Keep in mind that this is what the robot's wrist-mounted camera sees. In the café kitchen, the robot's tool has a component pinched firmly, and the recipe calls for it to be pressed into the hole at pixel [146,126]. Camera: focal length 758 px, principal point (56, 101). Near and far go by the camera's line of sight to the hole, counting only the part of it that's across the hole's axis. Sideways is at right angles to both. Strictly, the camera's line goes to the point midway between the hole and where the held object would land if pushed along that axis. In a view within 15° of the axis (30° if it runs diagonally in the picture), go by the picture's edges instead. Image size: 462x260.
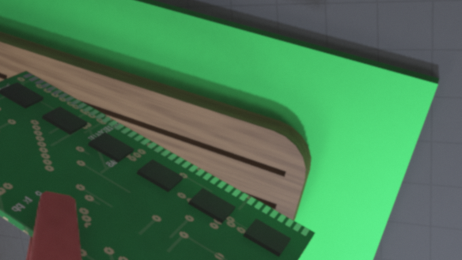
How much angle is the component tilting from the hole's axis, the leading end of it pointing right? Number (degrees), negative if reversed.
6
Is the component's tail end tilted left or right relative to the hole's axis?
Left
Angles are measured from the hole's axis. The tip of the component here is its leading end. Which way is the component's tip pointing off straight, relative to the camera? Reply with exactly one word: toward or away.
away
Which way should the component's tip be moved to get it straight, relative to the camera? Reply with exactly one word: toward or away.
toward
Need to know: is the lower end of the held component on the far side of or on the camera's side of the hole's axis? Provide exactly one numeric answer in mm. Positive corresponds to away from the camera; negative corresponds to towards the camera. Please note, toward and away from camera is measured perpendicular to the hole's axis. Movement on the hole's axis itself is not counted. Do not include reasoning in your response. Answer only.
-19.4
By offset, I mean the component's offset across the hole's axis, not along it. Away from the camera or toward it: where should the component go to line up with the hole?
Away from it
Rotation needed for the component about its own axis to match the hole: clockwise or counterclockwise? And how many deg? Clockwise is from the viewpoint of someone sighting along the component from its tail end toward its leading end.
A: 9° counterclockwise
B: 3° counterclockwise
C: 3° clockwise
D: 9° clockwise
A
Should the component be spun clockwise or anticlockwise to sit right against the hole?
anticlockwise
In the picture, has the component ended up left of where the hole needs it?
No
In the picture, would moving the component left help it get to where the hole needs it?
Yes
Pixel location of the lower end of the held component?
(157, 147)
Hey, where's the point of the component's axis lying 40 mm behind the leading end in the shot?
(79, 205)
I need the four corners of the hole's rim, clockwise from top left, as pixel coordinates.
(31, 83), (280, 169), (278, 174), (31, 88)
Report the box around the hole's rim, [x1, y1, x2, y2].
[31, 83, 280, 174]
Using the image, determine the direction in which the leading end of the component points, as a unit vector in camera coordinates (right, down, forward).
[0.53, -0.26, 0.81]
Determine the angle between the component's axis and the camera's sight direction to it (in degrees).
32°
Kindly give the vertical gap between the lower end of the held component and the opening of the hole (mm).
32.3 mm
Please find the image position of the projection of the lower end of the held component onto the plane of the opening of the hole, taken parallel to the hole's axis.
(200, 100)
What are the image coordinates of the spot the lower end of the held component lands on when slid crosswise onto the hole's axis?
(99, 172)
